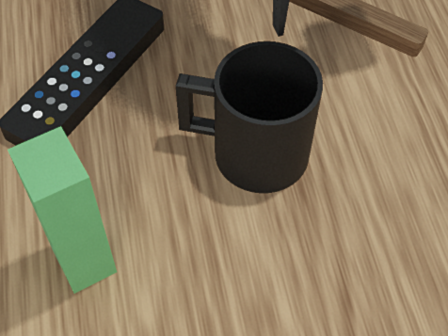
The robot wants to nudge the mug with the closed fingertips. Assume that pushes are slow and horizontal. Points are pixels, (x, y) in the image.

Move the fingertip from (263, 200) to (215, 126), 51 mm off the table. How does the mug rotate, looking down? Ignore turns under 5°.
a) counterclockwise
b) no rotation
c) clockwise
c
